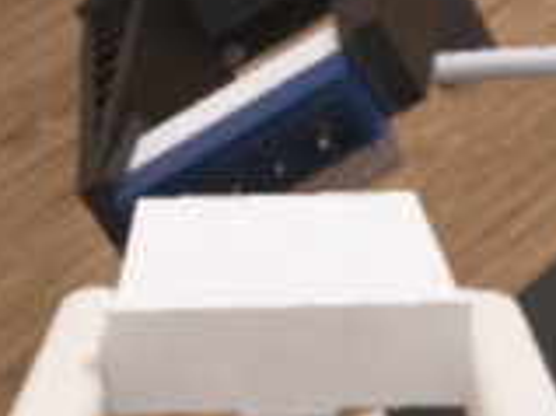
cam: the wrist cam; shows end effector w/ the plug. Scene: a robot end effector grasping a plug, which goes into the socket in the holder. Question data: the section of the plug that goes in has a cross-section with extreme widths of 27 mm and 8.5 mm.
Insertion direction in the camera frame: [0.02, -0.29, 0.96]
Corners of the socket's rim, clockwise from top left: x=139, y=212, x=339, y=96, x=378, y=158, x=179, y=271
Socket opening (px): x=257, y=186
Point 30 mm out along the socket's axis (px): x=248, y=299
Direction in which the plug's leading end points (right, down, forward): [-0.03, -0.26, 0.96]
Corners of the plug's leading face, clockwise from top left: x=139, y=198, x=413, y=191, x=411, y=271, x=143, y=278

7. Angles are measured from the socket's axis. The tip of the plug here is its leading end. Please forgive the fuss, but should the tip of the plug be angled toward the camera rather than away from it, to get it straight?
Yes

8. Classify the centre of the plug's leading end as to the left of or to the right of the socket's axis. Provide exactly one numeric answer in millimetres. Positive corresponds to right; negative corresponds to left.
2.4

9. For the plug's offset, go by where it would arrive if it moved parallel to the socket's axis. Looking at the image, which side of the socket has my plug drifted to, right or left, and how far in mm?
Right, 2.4 mm
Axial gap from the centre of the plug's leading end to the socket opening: 20.4 mm
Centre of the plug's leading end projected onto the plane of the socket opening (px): x=279, y=166
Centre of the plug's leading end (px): x=277, y=235

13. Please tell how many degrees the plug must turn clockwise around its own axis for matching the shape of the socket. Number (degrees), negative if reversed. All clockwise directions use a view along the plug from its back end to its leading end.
-31

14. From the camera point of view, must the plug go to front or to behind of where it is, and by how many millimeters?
To behind, 2.5 mm

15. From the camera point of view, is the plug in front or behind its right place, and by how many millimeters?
In front, 2.5 mm

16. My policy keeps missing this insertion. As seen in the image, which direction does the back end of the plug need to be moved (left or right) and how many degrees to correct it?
Left, 3 degrees

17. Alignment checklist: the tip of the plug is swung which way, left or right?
left
